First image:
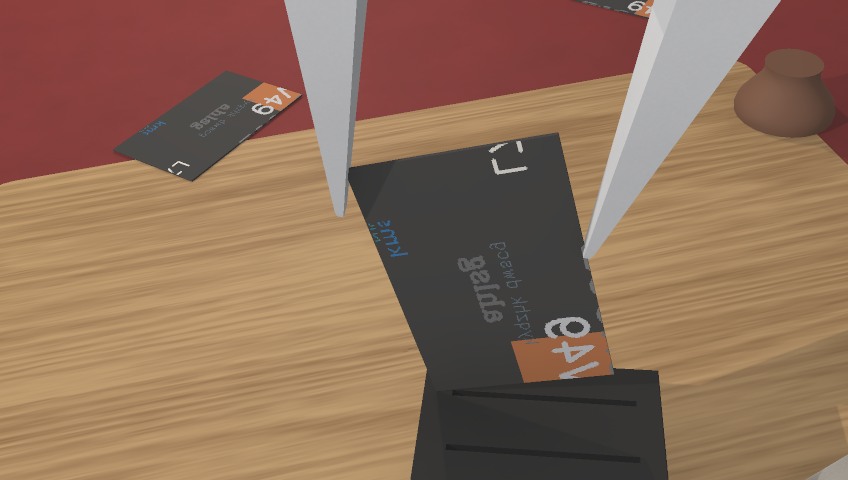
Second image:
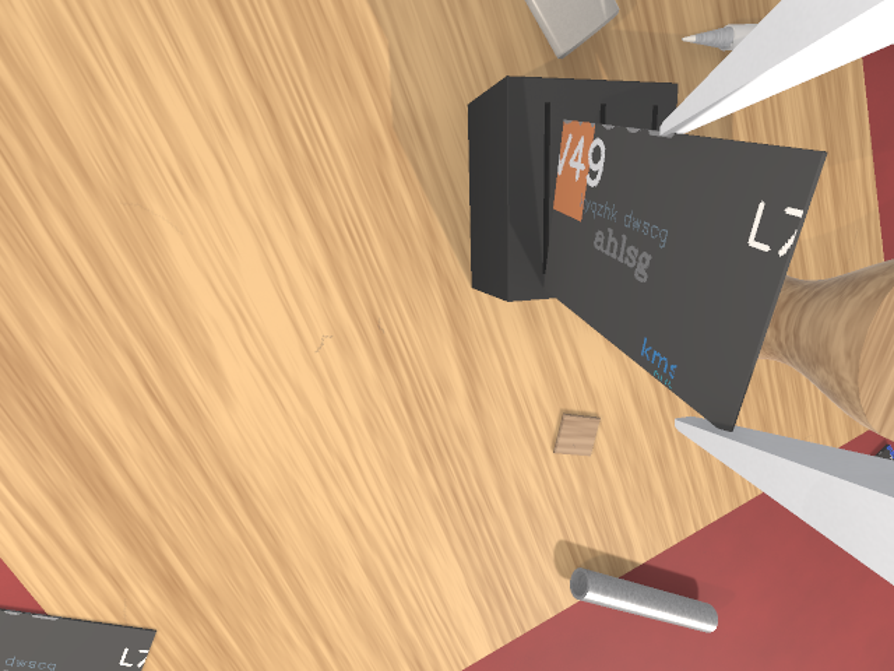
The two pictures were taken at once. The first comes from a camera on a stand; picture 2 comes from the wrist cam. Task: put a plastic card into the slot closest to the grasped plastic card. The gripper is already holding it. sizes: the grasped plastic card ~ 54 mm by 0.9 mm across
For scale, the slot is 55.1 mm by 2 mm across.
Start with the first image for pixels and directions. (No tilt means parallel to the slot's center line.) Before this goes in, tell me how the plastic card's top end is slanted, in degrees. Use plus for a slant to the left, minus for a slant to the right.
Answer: +13°
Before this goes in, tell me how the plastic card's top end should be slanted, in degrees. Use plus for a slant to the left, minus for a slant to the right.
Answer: -13°
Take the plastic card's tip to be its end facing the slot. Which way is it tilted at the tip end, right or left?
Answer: right
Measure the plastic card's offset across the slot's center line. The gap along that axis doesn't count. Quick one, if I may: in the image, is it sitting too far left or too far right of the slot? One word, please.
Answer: left
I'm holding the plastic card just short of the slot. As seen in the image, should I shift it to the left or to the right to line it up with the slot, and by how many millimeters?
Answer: To the right, 6.3 mm
